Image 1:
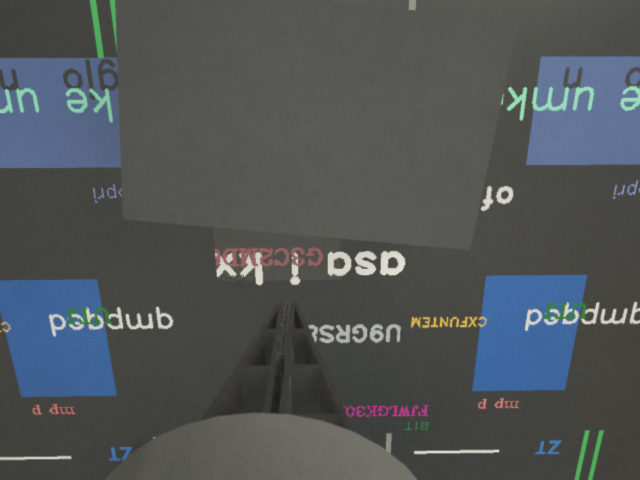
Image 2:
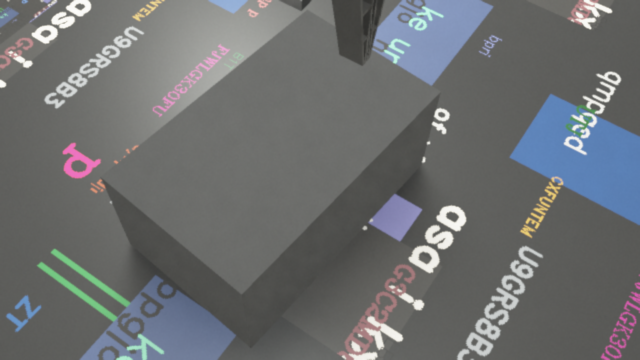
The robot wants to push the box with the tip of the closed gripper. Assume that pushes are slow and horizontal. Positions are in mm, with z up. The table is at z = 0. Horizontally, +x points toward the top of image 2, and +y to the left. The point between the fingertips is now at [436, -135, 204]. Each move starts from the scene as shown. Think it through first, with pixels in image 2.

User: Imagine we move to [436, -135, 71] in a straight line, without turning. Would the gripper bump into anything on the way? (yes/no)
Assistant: Path of the gripper's tip: [354, 56] to [341, 196]
Height above the table: 204 mm to 71 mm
After 113 mm, a finger hits the box at [334, 174].
Answer: yes

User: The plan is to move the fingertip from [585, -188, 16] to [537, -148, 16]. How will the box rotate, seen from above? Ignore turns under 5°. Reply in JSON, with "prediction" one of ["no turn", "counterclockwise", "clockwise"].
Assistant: Center of mass: [280, 170]
Path: [397, 82] to [351, 126]
Looking along the push, its line passes 1 mm left of the center of mass.
That leaves almost no lever to turn it.
Answer: {"prediction": "no turn"}
